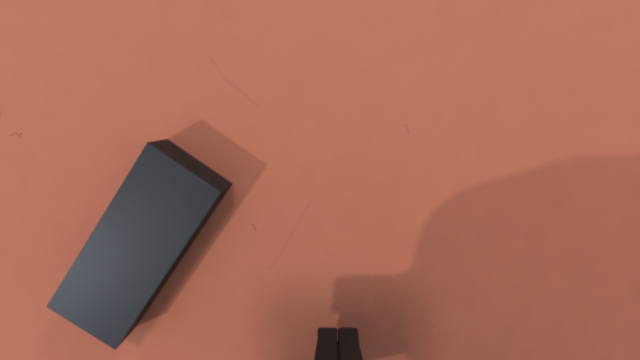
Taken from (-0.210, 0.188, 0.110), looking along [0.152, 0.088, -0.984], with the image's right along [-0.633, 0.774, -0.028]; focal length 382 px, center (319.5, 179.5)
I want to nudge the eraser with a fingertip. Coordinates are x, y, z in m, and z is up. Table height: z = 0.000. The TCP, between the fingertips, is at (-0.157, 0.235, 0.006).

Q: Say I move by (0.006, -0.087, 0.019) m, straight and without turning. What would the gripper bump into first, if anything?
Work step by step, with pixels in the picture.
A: Path of the gripper's tip: (337, 351) to (35, 199)
Height above the table: 0.006 m to 0.025 m
Nothing is in the way.
Answer: Nothing
